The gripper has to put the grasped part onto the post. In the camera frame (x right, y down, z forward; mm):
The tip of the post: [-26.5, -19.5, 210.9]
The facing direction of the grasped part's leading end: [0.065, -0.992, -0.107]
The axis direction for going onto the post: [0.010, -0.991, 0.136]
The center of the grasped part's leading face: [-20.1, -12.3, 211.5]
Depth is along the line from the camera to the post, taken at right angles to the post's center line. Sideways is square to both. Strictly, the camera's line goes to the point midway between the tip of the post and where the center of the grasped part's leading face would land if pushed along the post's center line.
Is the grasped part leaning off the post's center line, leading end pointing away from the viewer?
no

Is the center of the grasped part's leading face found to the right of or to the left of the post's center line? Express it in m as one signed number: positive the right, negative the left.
0.007

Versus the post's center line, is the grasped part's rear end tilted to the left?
yes

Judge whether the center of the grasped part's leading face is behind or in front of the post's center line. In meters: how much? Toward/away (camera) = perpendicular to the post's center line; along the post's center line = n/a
behind, 0.001 m
